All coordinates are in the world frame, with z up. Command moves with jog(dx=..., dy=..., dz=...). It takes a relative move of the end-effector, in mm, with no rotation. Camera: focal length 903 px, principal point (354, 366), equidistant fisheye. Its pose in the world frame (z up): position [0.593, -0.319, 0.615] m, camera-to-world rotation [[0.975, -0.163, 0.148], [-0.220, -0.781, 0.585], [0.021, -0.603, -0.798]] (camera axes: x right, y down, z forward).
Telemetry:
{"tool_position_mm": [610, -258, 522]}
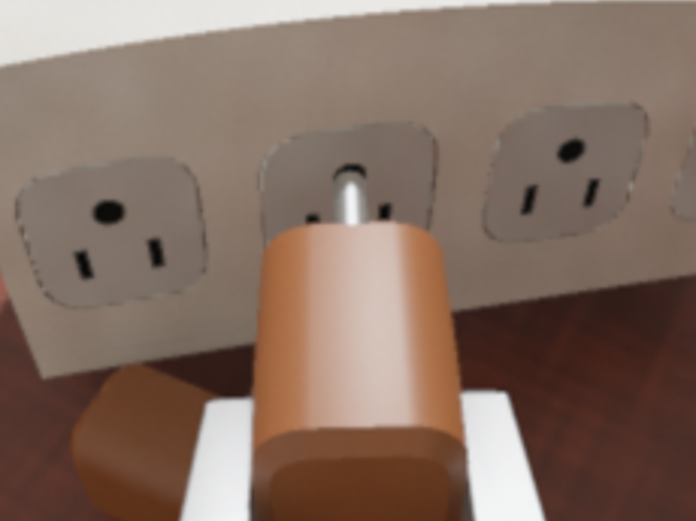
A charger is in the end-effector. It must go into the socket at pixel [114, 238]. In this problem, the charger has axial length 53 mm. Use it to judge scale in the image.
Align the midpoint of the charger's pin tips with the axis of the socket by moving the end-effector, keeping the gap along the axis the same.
jog(dx=-37, dy=0, dz=-10)
